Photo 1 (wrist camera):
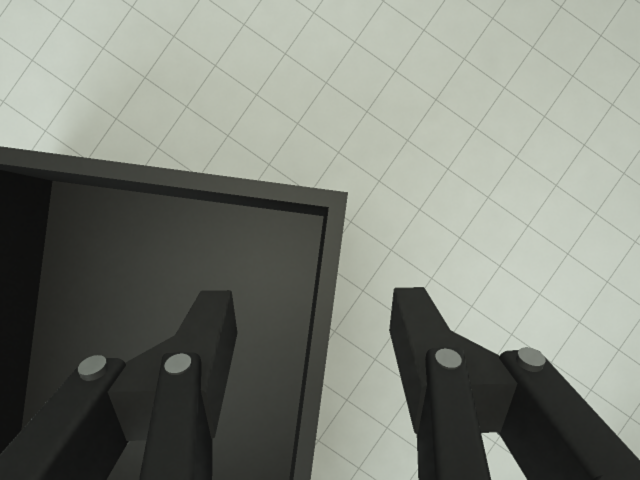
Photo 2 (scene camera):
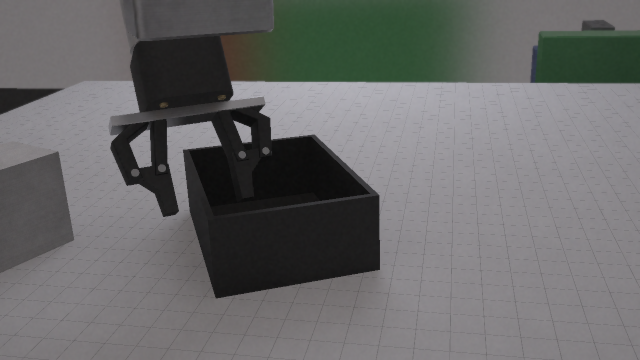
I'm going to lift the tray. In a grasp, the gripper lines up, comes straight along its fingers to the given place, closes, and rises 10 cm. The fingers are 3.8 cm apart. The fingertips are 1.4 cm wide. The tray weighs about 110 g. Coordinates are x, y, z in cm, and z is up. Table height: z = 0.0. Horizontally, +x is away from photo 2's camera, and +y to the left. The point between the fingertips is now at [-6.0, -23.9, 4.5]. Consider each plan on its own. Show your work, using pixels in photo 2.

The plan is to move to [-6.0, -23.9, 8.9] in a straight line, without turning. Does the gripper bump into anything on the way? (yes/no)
Path of the gripper's tip: [209, 206] to [201, 135]
Height above the table: 4.5 cm to 8.9 cm
Nothing is in the way.
Answer: no

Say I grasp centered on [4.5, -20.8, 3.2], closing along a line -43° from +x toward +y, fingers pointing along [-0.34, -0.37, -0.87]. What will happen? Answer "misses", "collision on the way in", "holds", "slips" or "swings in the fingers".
Open fingertips: [170, 178] and [211, 164]
Their height above the table: 3.2 cm
Way in: clear.
The fingers overlap it by 1.2 cm from their tips.
They meet a corner or a slope.
That's too steep for friction to hold.
Answer: slips

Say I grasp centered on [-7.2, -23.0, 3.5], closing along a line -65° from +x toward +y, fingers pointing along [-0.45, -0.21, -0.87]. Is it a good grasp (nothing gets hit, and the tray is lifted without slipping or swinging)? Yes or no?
Open fingertips: [158, 238] and [223, 225]
Their height above the table: 3.5 cm
Way in: clear.
The fingers overlap it by 2.0 cm from their tips.
Width at the pads: 0.8 cm
Once gripped, the pads press on it head-on.
Weight: about 110 g
Center of mass: [272, 213]
The pads can hold that.
Answer: Yes
